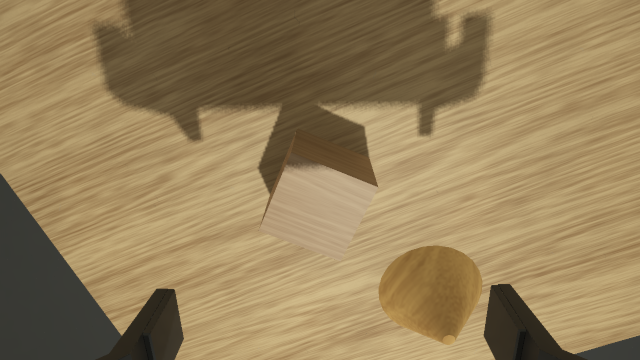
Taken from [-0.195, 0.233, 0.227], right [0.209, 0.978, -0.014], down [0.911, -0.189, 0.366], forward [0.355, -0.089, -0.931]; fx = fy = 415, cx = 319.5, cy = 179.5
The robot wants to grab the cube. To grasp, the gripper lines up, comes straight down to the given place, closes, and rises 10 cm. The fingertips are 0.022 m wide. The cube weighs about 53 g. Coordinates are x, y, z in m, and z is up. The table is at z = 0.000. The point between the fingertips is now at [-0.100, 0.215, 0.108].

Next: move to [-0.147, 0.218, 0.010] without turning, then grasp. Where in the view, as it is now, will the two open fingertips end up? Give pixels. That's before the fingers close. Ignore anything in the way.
[215, 121] and [419, 116]

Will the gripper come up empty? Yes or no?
Yes
